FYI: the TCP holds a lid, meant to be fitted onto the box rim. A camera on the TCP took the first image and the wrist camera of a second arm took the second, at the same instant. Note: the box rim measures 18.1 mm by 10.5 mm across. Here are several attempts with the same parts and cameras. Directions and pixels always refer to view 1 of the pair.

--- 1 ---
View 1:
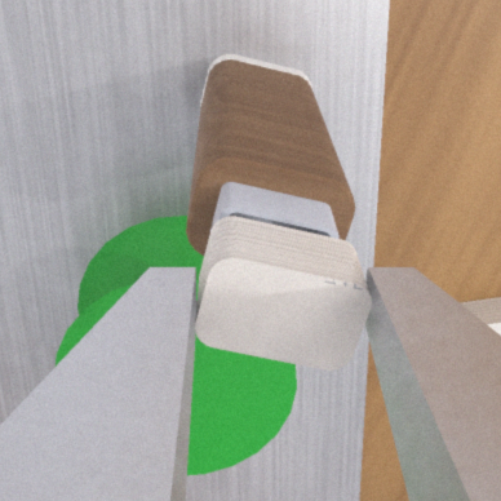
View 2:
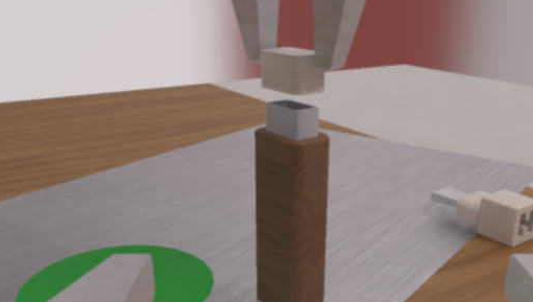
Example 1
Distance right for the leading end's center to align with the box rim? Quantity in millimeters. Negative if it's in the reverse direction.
-0.2

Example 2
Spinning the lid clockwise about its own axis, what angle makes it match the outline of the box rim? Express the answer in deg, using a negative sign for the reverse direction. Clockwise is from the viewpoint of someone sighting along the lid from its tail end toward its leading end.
0.0

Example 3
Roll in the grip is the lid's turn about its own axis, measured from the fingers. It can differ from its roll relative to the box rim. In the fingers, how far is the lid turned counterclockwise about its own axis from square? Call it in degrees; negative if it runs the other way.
-13.7

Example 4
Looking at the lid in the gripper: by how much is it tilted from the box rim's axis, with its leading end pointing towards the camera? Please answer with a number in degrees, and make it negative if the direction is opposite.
+0.2

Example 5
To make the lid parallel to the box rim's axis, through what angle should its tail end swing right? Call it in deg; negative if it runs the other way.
0.0

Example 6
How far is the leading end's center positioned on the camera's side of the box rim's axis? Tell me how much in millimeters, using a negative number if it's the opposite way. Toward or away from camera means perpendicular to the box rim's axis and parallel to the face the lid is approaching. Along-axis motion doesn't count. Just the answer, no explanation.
-0.3

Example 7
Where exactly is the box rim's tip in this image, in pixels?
(273, 249)

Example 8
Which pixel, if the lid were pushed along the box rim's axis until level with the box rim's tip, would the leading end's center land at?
(274, 251)

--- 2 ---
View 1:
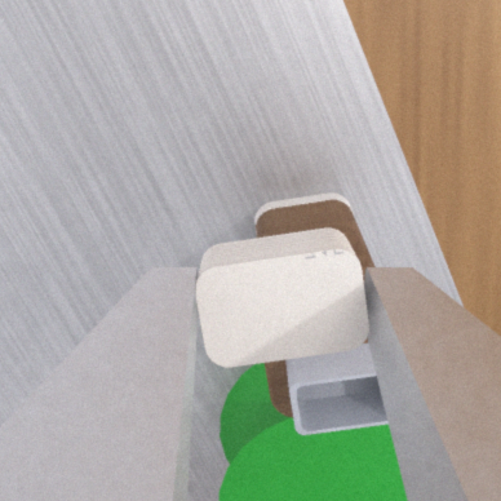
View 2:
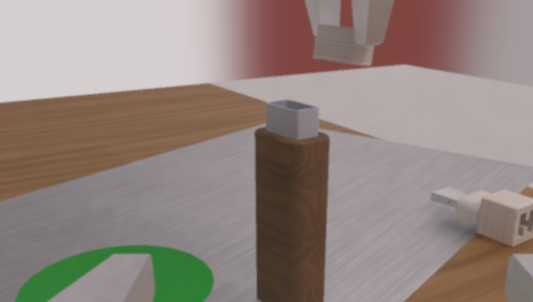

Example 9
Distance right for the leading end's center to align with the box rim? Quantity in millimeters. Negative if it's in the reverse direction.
+6.5

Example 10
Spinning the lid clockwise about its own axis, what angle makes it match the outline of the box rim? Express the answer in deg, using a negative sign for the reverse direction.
-0.1

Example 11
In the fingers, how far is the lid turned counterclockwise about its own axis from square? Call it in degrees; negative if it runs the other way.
+9.2

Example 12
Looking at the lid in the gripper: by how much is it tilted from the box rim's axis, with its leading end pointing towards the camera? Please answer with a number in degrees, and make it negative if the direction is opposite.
-8.5

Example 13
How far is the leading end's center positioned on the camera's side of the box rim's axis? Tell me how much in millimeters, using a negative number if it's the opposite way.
+30.2

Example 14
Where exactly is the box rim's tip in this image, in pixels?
(345, 403)

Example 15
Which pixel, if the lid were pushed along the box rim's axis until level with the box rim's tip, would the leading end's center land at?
(275, 250)

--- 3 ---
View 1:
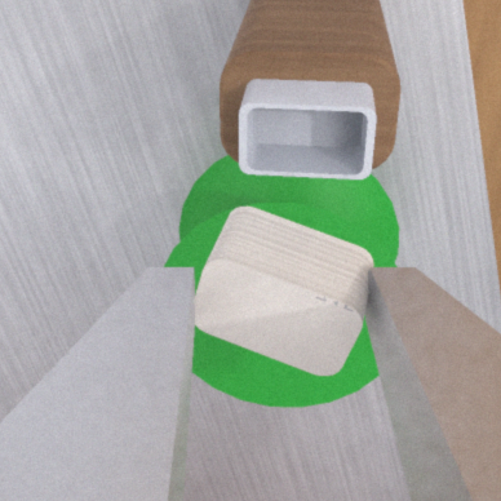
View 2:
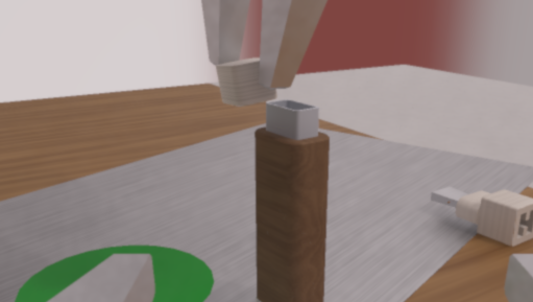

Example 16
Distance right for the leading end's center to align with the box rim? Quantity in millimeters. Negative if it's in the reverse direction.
+0.6

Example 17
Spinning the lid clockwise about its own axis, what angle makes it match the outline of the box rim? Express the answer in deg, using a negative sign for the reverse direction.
-15.3

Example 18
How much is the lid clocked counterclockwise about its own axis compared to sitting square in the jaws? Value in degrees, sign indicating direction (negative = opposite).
-13.9

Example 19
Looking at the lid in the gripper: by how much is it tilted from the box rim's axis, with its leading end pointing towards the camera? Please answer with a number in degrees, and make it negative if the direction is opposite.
+6.0

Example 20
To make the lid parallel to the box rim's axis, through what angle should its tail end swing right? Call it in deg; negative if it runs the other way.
+8.7

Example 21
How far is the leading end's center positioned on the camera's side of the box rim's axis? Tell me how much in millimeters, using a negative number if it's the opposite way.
-17.0

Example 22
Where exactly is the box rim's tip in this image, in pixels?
(305, 142)

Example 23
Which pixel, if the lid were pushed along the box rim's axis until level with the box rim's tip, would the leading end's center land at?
(293, 249)
